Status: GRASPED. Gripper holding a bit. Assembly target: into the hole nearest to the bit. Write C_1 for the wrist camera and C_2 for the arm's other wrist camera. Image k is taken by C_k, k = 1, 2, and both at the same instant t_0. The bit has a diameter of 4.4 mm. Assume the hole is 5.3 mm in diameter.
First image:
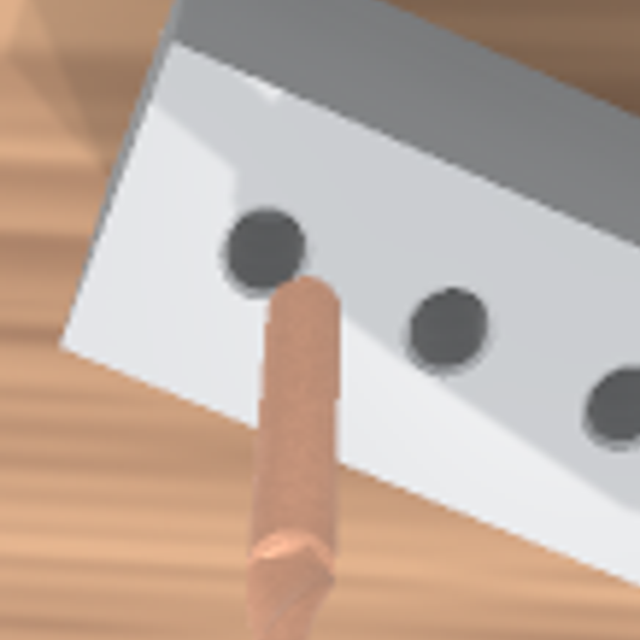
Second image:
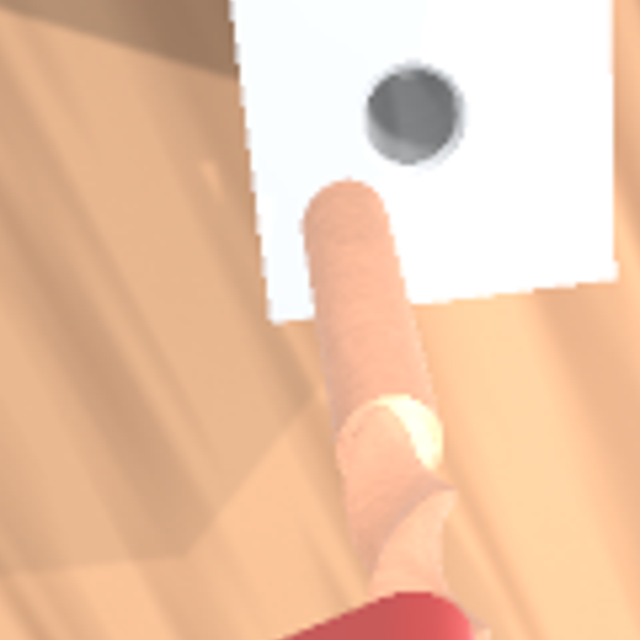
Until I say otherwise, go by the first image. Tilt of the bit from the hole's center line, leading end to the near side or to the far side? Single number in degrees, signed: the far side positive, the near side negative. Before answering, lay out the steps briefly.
Leading end at (303, 310)
30 mm back along its center line: (289, 598)
If it were straight, that would be at (298, 537)
The difference has a component of 63.6 px to the far side
At about 19.56 px/mm, that's 63.6 / 19.56 = 3.3 mm
Its rear end leans asin(3.3 / 30) = 6° that way, so its leading end points to the near side
=> -6

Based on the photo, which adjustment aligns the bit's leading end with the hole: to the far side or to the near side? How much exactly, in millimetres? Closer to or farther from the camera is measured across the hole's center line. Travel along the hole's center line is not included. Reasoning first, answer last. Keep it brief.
The first image: leading end at (303, 310), hole at (265, 252)
The second image: leading end at (344, 221), hole at (410, 120)
Let g be the gap along the axis, d the offset away from the first image's camera, and s the offset to the right in the first image
s ≈ 2.6 mm
In the first image it looks 3.1 mm out along the axis: 0.3 g + 0.95 d - 0.03 s = 3.1
In the second image it looks 4.6 mm out along the axis: 0.32 g - 0.45 d - 0.83 s = 4.6
Solving: g = 17.9 mm, d = -2.3 mm
=> far side, 2.3 mm
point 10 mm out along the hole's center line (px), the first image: (261, 304)
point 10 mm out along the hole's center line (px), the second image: (408, 186)
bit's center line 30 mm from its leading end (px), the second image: (395, 473)
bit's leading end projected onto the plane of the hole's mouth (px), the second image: (354, 101)
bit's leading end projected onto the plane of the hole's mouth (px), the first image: (305, 216)
